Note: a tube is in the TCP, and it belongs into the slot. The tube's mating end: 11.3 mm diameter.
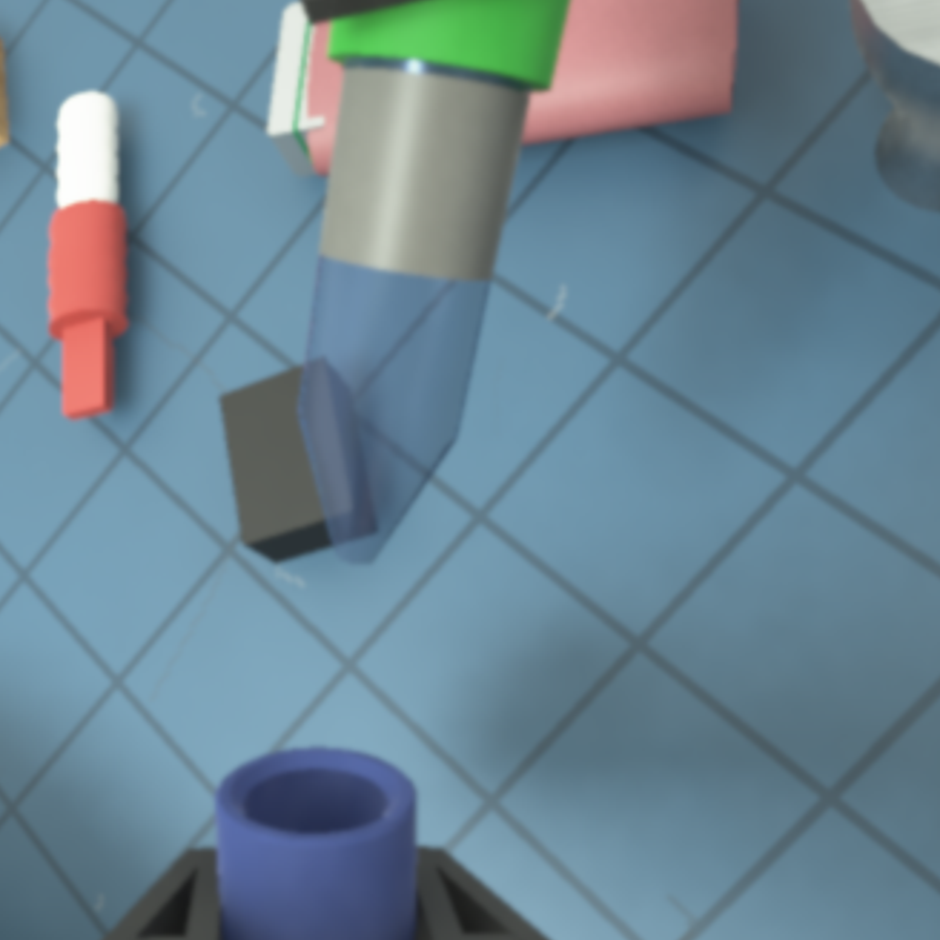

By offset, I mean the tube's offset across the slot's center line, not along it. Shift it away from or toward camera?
Away

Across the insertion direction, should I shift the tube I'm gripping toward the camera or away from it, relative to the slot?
I should shift it away from the camera.

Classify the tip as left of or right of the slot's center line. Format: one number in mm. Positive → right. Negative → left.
+3.3

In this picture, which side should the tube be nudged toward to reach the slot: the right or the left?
It should be nudged toward the left.

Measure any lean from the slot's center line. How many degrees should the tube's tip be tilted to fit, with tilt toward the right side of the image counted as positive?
9°

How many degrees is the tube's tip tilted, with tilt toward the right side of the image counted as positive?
-9°

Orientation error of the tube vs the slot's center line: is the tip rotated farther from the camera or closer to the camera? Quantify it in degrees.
farther, 7 deg

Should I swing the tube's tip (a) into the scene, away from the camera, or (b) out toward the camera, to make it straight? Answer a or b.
b
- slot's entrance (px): (315, 789)
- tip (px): (354, 557)
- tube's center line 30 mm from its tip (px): (434, 97)
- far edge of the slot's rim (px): (316, 757)
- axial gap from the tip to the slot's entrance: 21.9 mm
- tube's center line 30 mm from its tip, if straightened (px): (353, 100)
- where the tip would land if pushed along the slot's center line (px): (355, 816)
